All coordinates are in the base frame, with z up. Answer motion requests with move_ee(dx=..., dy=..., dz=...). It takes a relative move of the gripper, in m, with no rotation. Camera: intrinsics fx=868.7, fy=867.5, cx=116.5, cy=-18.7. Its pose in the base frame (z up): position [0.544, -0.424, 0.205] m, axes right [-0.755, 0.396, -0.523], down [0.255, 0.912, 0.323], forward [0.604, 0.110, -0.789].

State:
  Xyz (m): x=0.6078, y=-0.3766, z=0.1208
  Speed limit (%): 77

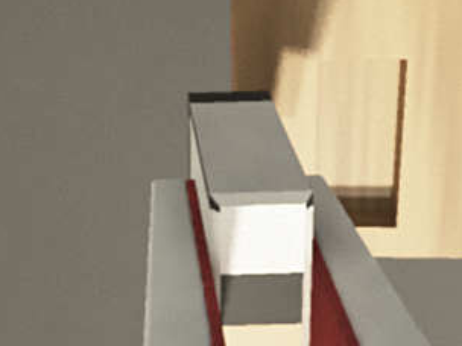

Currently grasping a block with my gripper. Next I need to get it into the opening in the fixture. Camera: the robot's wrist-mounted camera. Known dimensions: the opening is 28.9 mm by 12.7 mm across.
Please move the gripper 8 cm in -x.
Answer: move_ee(dx=-0.0800, dy=0.0000, dz=0.0000)

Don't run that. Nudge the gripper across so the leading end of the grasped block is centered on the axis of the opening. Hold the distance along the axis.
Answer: move_ee(dx=-0.0155, dy=0.0089, dz=-0.0087)
